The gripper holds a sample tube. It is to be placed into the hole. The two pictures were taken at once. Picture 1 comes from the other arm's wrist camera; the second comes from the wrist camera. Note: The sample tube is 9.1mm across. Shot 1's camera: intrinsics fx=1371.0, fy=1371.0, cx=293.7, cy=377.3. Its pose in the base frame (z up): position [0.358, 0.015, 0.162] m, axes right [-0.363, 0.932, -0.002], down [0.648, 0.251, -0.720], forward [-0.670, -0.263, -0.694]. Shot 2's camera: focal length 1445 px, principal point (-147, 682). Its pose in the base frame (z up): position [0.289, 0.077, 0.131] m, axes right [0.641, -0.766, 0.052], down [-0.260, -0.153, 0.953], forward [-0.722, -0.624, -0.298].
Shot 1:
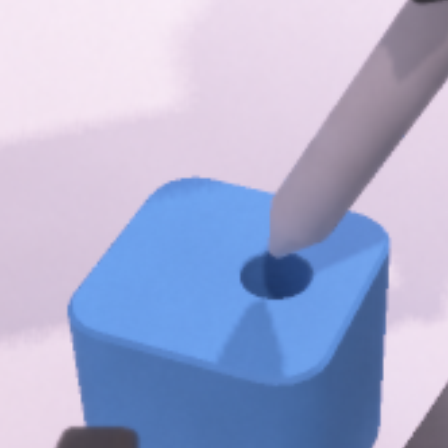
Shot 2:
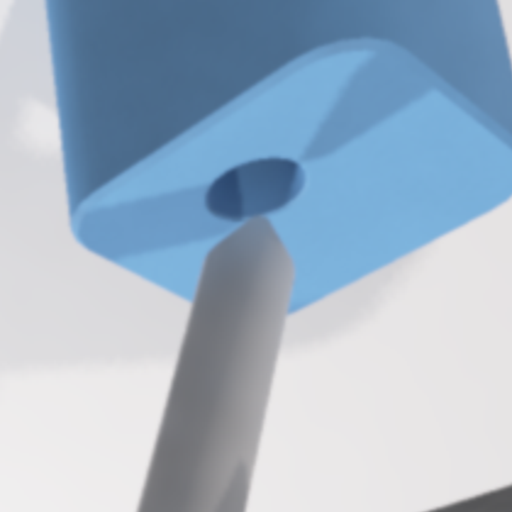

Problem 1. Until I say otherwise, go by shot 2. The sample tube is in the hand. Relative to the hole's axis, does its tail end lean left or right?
Left
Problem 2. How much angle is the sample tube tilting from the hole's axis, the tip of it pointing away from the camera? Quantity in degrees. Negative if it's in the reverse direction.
25
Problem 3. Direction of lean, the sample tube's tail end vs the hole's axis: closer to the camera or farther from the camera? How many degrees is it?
25 degrees closer
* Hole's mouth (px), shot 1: (275, 274)
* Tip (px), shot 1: (276, 251)
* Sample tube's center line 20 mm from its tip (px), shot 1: (341, 160)
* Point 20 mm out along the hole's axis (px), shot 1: (273, 155)
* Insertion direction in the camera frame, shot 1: [0.00, 0.72, 0.69]
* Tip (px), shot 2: (259, 224)
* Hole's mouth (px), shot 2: (256, 190)
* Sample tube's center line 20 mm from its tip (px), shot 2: (229, 347)
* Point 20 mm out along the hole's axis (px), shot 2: (283, 360)
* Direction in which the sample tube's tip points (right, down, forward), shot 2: [0.30, -0.77, 0.57]
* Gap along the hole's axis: 4 mm
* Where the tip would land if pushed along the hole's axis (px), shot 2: (254, 192)
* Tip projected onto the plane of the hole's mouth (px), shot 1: (276, 273)
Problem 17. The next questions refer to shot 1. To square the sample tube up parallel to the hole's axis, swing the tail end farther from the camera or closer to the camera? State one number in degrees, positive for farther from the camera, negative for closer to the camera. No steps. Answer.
12
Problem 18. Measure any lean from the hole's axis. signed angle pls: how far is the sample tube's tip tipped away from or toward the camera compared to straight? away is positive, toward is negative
+12°
